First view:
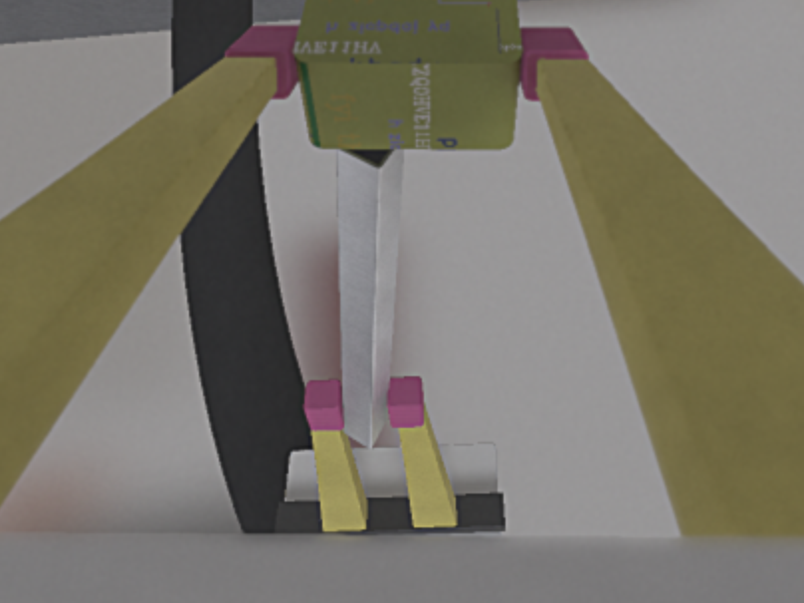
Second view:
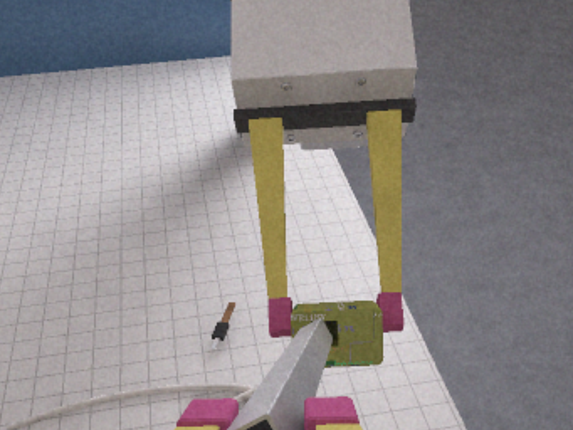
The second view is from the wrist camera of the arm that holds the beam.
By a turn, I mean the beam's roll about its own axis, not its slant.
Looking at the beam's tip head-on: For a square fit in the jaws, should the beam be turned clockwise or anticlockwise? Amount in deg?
Anticlockwise, 29 degrees
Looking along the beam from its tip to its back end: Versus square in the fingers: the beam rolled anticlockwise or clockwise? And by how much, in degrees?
Clockwise, 29 degrees
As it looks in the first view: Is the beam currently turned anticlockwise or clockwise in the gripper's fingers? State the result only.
Clockwise
